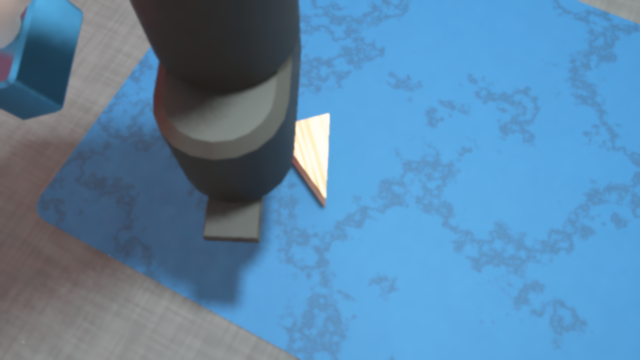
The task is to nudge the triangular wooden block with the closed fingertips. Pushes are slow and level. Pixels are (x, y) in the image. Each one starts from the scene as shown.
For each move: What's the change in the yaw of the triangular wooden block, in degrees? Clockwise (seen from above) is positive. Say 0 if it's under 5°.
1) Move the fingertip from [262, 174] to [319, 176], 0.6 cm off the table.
-33
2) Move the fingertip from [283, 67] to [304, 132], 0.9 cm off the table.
0
